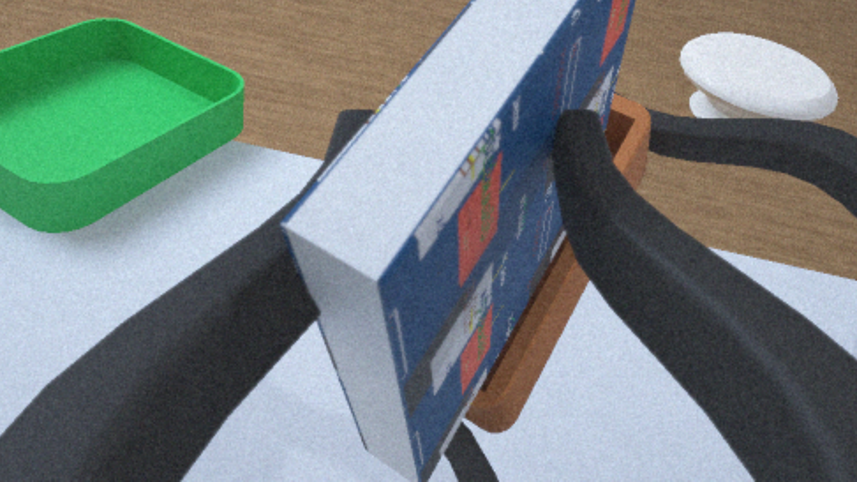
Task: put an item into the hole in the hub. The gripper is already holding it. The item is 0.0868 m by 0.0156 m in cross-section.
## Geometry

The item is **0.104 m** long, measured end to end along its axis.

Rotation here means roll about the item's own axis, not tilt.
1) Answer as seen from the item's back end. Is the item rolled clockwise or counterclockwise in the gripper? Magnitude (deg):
31° clockwise

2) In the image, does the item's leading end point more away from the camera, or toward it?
away
